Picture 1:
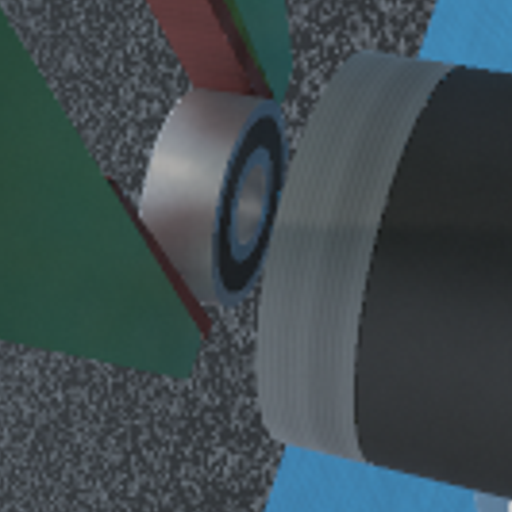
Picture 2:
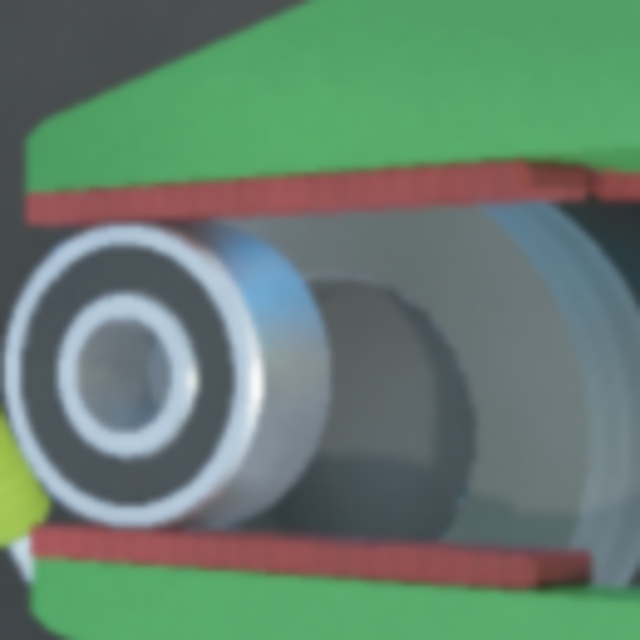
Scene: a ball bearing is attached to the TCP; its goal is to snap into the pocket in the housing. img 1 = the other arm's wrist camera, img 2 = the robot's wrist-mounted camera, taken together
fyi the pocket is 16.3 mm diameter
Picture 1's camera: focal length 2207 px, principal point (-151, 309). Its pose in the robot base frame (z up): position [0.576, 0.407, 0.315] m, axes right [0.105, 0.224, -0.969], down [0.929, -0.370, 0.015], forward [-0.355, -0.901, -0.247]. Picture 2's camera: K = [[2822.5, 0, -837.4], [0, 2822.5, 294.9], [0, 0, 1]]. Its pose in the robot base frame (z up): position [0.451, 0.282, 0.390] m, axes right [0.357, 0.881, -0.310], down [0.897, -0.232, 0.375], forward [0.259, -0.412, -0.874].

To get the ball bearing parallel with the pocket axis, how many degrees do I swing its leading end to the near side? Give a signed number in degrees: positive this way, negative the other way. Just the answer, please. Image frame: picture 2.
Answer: 0

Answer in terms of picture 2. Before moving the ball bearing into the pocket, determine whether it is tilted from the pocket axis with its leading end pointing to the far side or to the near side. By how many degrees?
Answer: 0 deg

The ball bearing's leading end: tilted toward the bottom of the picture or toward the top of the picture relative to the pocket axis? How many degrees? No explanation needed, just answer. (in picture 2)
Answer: 1 deg up

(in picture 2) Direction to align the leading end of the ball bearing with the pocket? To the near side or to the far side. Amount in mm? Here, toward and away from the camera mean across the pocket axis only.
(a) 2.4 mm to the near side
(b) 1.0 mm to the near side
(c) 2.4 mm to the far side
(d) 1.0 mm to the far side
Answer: a
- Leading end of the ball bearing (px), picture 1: (250, 204)
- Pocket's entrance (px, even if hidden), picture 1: (329, 248)
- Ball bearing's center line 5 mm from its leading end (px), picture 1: (188, 192)
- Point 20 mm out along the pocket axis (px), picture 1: (76, 196)
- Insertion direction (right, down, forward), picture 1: [0.86, 0.21, -0.46]
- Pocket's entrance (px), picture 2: (328, 429)
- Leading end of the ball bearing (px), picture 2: (196, 373)
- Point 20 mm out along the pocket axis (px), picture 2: (74, 436)
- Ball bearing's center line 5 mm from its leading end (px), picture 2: (133, 375)
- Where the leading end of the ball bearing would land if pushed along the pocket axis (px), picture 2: (287, 372)
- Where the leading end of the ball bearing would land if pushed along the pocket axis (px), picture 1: (347, 223)
